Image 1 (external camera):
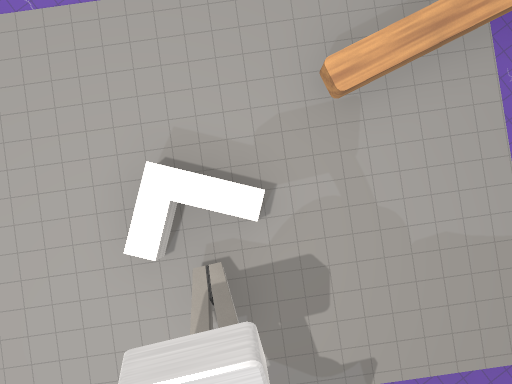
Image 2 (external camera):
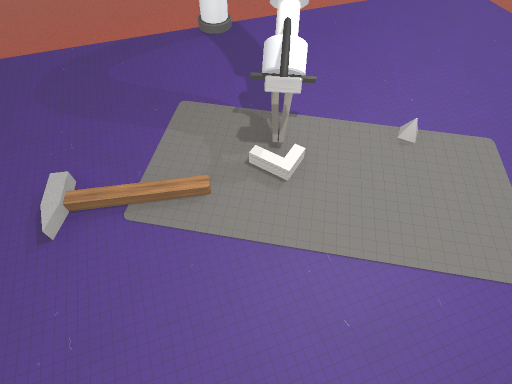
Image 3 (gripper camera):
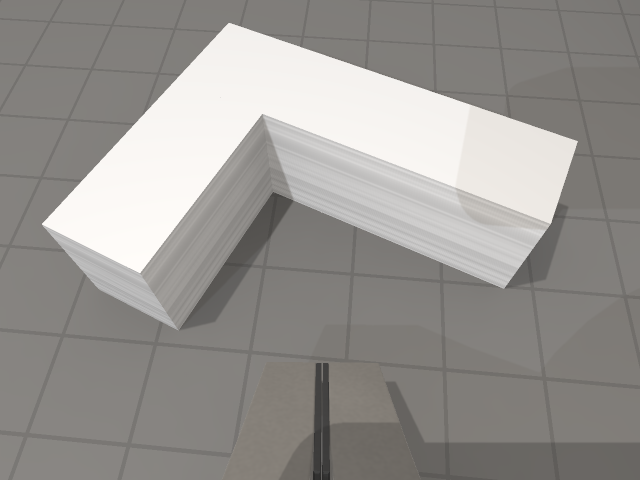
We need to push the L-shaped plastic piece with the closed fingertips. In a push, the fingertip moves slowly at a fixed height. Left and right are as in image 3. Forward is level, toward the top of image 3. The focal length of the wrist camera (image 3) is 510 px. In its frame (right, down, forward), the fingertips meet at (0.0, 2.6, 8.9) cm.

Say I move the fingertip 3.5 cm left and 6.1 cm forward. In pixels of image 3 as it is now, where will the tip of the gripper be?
(175, 130)

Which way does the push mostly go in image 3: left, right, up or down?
up

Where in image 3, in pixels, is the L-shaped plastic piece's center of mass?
(303, 169)

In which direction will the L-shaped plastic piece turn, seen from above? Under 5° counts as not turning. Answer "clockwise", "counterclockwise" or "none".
clockwise
